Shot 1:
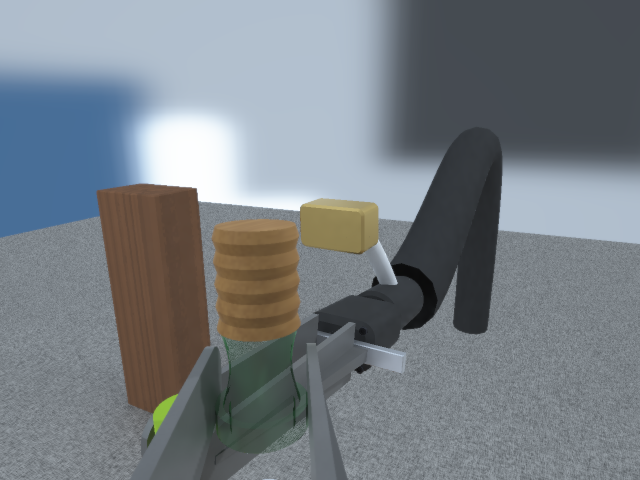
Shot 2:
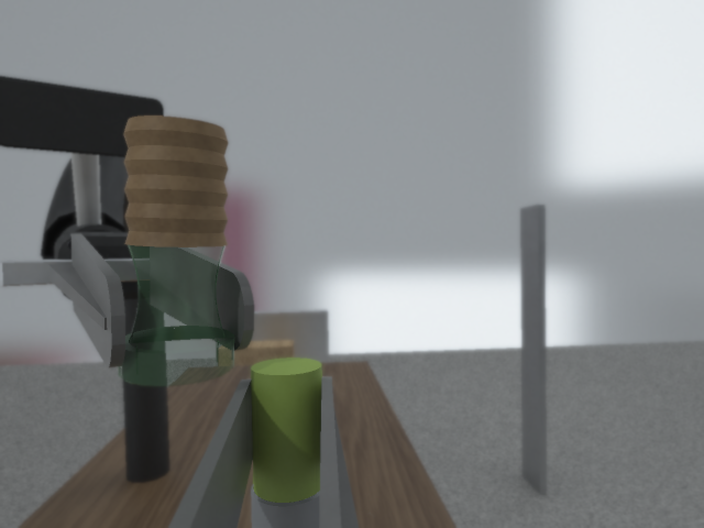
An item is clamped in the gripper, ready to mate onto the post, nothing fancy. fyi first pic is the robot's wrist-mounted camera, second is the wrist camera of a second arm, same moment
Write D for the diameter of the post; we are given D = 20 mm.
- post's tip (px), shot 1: [184, 409]
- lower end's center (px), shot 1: [263, 422]
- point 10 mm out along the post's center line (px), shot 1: [181, 384]
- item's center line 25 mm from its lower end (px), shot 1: [260, 349]
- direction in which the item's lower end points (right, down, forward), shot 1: [0.01, 0.98, 0.19]
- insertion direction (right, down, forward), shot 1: [0.00, 0.96, 0.27]
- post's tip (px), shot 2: [286, 365]
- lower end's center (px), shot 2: [178, 367]
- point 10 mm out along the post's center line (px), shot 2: [286, 330]
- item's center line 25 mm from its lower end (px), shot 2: [178, 275]
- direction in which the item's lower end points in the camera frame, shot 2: [-0.03, 1.00, 0.09]
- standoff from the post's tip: 1.7 mm
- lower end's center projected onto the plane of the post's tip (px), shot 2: [178, 373]
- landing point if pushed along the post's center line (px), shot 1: [263, 427]

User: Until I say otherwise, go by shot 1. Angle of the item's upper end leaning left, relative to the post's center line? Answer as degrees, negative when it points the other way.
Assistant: -1

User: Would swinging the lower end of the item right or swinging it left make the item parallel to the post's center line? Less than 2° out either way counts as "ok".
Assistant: ok

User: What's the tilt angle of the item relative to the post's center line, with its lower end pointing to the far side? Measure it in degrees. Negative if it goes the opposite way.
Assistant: -5

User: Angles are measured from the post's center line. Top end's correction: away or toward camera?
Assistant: toward

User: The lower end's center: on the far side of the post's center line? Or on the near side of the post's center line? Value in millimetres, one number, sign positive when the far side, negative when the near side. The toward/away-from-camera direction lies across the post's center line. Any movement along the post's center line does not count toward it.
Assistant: -15.5

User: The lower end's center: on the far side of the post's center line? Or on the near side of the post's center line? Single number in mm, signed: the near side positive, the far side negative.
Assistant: 15.5

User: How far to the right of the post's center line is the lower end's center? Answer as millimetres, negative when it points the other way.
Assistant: 24.6

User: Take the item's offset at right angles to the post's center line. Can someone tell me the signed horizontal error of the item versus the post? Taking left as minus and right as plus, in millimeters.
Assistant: +24.6 mm
